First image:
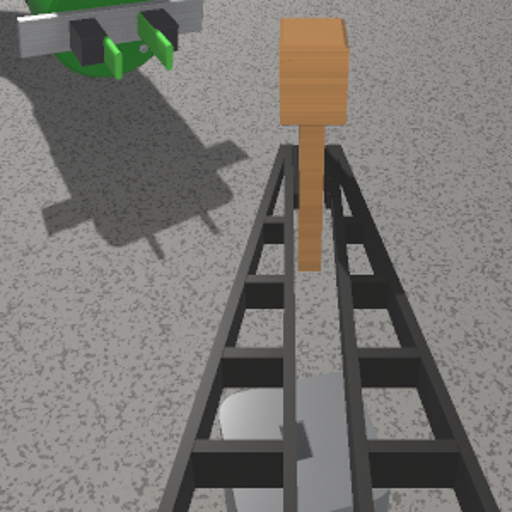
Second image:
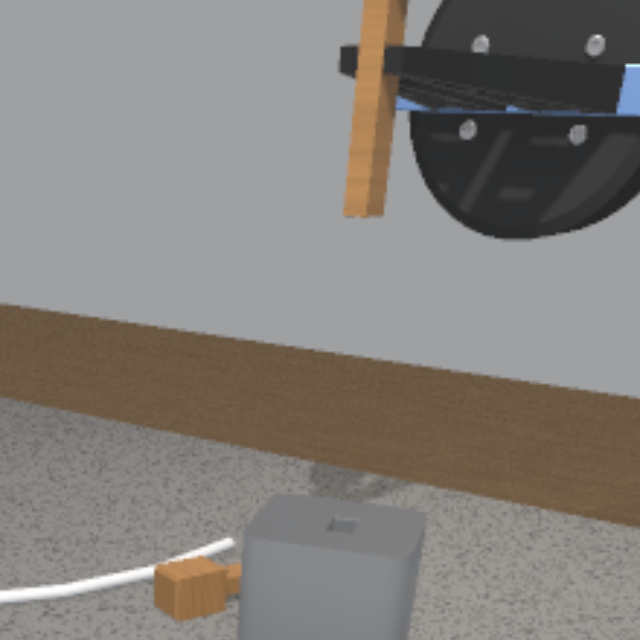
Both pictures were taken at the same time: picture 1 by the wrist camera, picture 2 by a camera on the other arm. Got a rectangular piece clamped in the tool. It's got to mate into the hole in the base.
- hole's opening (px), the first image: (296, 440)
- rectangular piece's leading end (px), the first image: (308, 256)
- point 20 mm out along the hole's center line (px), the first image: (296, 397)
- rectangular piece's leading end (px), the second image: (363, 216)
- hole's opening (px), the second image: (342, 524)
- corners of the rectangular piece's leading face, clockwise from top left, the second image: (343, 216), (361, 214), (383, 216), (365, 217)
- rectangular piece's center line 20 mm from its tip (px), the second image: (374, 112)
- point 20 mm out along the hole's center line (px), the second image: (351, 449)
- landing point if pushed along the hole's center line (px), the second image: (330, 524)
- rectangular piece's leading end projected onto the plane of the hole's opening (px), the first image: (305, 435)
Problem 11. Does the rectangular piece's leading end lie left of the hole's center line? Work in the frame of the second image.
yes
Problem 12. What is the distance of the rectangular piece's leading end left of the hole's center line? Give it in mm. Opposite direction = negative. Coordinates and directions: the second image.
3.2
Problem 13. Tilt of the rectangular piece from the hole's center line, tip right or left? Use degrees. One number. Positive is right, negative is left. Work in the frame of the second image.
0
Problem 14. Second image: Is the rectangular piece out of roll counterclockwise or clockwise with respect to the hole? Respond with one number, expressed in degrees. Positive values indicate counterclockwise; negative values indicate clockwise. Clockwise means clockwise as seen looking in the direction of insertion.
-14
